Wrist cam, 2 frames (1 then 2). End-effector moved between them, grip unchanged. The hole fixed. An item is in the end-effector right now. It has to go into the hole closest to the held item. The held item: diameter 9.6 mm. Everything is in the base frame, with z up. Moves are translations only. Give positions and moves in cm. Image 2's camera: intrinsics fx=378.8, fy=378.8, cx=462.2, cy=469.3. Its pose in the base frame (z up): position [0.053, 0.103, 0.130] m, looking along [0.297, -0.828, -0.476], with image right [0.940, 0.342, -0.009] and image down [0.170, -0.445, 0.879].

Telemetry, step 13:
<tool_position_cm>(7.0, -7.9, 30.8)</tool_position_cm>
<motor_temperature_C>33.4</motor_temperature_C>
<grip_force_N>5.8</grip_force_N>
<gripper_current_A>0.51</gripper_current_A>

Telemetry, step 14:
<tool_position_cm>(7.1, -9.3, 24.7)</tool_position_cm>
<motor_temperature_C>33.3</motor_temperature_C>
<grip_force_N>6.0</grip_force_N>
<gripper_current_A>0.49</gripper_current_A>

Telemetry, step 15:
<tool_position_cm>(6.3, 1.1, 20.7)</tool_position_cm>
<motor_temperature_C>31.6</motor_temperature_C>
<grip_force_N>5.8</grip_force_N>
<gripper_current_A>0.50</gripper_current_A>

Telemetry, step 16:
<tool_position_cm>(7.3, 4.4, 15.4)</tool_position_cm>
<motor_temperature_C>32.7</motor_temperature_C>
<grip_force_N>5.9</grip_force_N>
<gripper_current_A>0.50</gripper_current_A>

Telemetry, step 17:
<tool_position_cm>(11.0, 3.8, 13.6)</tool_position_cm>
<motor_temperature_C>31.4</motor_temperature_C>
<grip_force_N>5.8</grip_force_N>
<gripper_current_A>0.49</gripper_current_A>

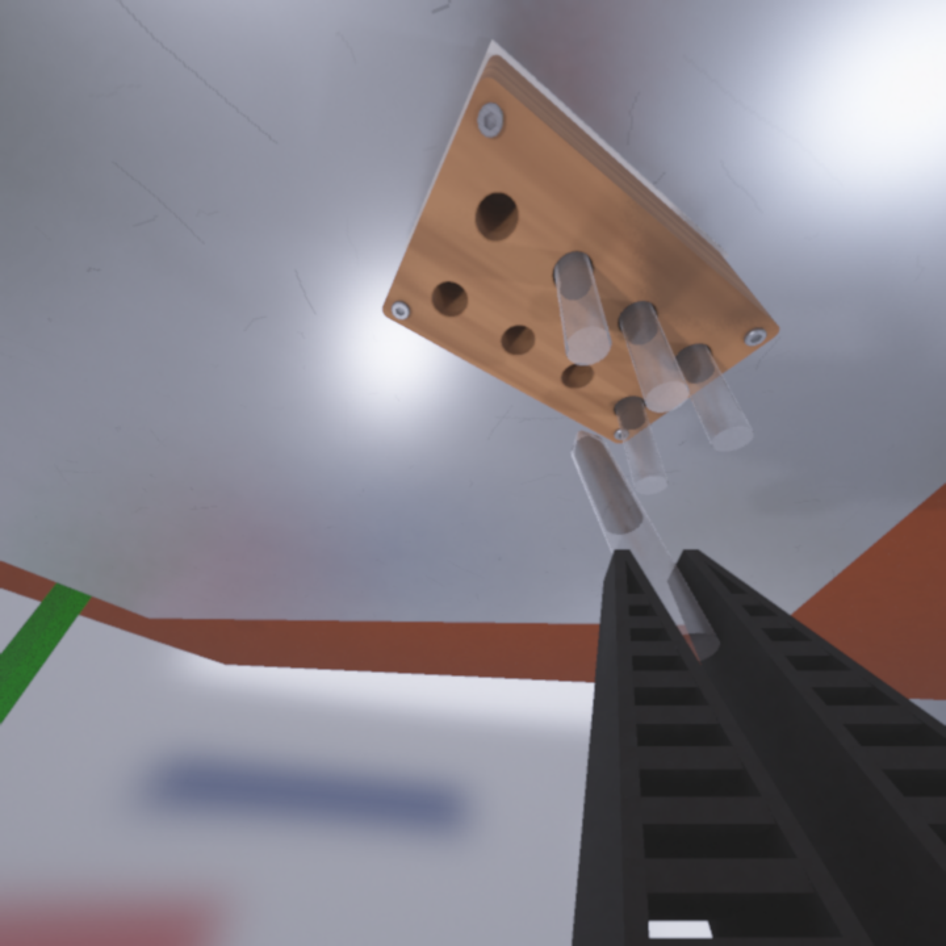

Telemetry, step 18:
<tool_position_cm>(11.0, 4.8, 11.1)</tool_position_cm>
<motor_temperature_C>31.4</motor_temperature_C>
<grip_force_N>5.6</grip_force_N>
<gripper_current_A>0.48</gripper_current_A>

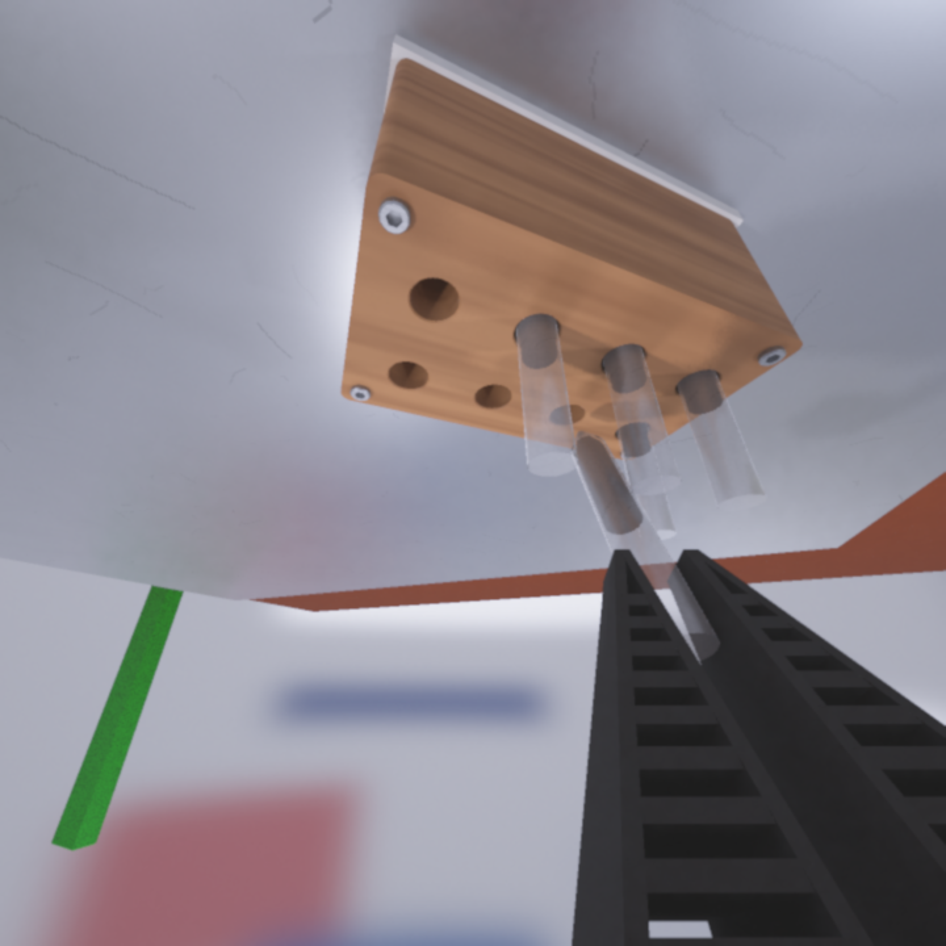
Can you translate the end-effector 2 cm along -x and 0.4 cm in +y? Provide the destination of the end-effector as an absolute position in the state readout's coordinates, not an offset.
(9.0, 5.2, 11.1)
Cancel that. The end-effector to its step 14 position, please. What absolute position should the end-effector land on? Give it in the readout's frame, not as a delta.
(7.1, -9.3, 24.7)
